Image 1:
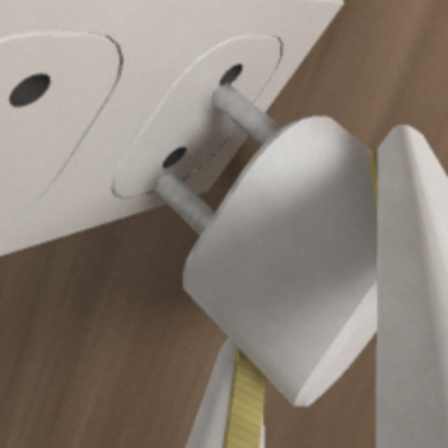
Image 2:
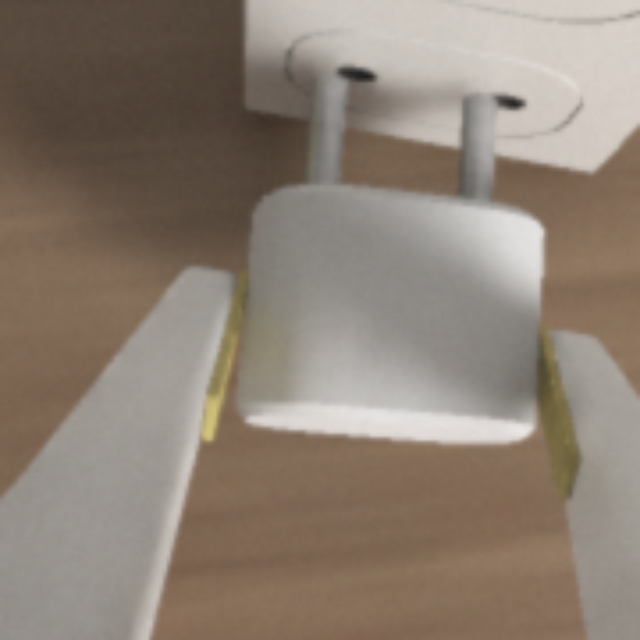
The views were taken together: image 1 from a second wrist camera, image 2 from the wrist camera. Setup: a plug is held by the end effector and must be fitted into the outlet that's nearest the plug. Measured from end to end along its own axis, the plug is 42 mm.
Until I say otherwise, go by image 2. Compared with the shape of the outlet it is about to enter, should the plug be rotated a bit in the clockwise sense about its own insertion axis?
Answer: No
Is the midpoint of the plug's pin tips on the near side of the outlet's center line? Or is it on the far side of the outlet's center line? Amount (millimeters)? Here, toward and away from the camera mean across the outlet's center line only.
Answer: Near side, 2 mm
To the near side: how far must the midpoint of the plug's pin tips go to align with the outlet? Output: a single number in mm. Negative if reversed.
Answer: -2
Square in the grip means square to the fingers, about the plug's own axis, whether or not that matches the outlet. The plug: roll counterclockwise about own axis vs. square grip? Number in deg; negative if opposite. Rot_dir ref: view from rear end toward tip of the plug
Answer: -5
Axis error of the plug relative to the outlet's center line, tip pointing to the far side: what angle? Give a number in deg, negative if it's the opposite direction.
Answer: -1
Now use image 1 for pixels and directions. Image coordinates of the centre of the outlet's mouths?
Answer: (202, 117)
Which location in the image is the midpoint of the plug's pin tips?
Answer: (191, 136)
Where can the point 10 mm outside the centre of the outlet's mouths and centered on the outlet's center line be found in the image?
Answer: (239, 157)
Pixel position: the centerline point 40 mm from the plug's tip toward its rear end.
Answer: (368, 301)
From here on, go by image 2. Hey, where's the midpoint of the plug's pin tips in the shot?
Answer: (406, 88)
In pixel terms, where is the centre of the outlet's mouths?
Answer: (431, 88)
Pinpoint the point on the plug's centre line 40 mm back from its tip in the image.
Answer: (384, 411)
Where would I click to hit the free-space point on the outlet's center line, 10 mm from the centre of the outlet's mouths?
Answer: (419, 164)
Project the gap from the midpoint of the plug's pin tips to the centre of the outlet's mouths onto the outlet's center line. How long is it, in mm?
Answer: 1 mm
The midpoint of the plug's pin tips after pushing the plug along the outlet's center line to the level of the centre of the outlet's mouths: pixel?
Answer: (407, 79)
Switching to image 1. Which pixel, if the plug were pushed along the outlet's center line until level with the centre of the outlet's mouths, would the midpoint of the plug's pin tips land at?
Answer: (187, 132)
